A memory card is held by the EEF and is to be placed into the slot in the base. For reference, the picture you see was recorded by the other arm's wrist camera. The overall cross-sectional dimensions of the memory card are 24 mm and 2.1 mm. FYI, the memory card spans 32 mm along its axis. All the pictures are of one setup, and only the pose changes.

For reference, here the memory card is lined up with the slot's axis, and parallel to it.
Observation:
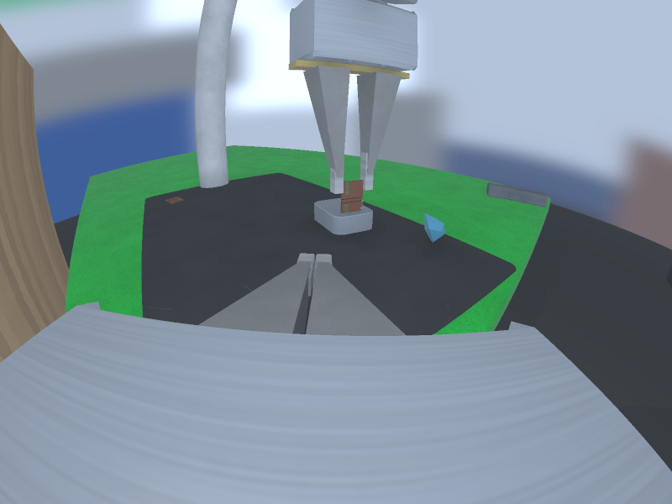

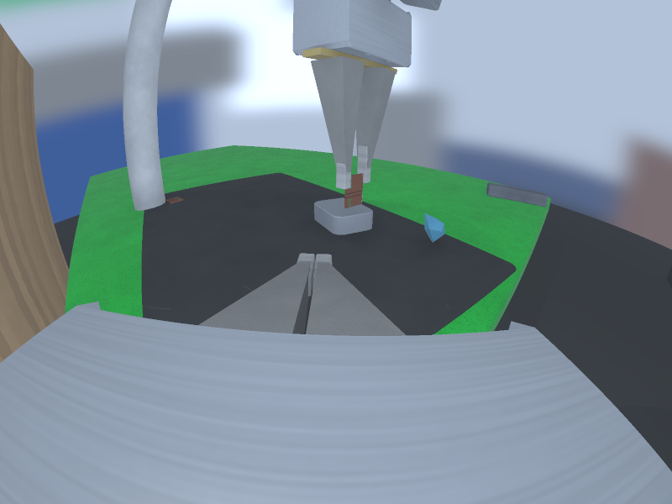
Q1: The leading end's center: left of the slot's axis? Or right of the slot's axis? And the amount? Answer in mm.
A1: 2 mm right
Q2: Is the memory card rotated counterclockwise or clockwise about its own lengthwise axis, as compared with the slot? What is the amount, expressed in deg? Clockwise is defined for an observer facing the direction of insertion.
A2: 16.7 degrees counterclockwise
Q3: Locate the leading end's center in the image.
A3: (353, 205)
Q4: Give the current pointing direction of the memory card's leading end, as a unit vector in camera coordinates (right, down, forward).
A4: [0.00, 0.90, 0.44]
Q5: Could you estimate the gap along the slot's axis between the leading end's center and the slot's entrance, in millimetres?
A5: 8

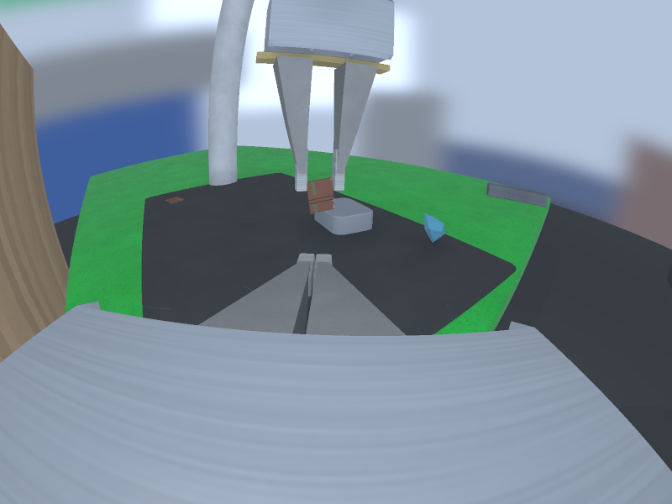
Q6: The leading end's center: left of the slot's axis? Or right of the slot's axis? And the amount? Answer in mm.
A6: 29 mm left
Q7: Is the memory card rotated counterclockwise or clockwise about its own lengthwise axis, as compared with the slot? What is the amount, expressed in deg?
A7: 8.6 degrees clockwise
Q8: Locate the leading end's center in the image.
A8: (322, 211)
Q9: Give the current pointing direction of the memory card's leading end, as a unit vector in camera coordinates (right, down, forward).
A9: [0.08, 0.82, 0.56]
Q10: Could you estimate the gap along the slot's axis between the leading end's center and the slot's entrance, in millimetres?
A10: 7

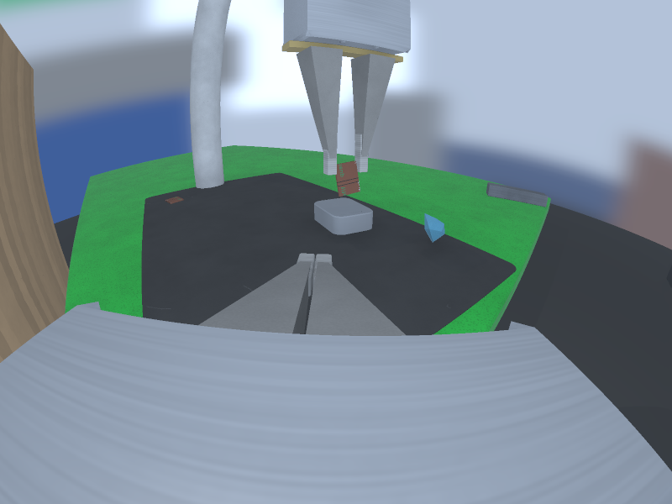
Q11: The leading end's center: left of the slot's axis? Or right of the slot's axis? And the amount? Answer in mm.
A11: 2 mm left
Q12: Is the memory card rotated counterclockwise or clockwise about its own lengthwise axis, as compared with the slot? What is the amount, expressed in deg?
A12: 0.7 degrees counterclockwise
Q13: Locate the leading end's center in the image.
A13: (349, 194)
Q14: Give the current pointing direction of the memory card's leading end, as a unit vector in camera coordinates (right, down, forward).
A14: [0.15, 0.91, 0.39]
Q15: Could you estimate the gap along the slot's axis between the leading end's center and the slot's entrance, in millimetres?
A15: 20
